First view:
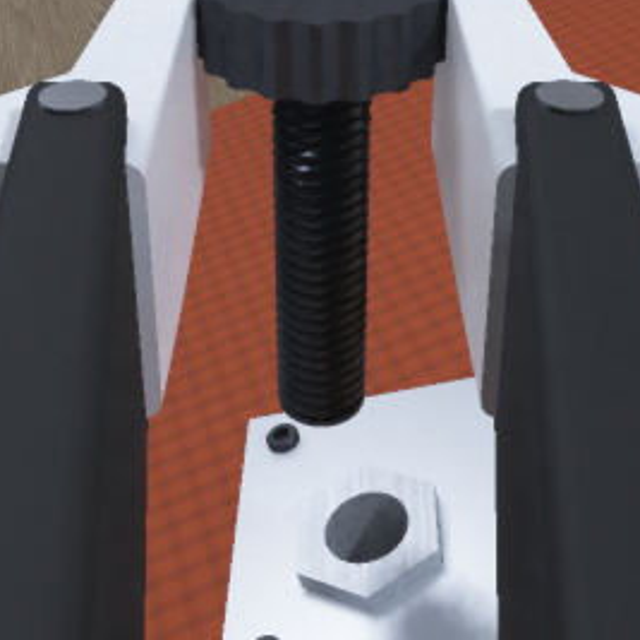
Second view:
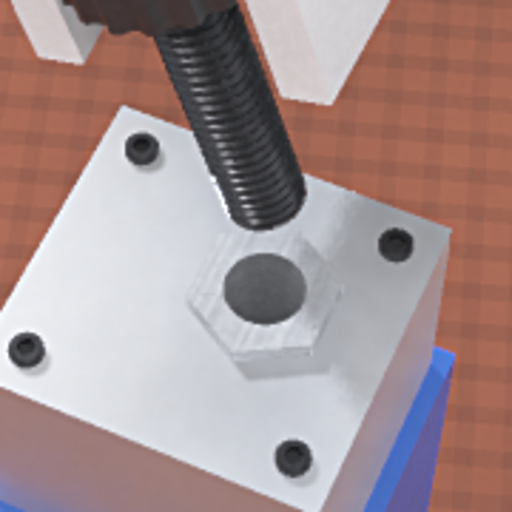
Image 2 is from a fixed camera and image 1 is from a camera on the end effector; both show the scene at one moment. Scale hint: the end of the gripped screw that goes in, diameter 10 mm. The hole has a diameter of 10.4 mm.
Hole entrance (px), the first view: x=366, y=526
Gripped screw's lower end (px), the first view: x=321, y=398
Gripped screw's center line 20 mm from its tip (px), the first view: x=321, y=248
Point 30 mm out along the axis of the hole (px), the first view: x=297, y=333
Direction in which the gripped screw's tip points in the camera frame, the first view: [0.00, 0.91, 0.42]
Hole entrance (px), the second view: x=264, y=288
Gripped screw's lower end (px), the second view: x=266, y=199
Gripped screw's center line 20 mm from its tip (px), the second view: x=223, y=90
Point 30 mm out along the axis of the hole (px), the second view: x=268, y=152
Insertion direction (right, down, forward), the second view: [-0.01, 0.55, 0.84]
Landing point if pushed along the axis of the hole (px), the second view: x=264, y=288
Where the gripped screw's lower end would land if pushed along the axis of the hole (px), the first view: x=366, y=526
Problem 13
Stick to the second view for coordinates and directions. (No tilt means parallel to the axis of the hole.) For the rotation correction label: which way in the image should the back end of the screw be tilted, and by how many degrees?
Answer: Right, 14.7°
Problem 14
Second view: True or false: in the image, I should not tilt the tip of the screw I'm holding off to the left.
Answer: False
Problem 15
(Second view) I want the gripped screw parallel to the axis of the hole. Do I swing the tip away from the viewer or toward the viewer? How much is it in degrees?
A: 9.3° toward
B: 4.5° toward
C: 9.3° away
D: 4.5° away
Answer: D
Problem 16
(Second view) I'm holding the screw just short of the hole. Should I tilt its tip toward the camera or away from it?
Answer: Away from the camera.
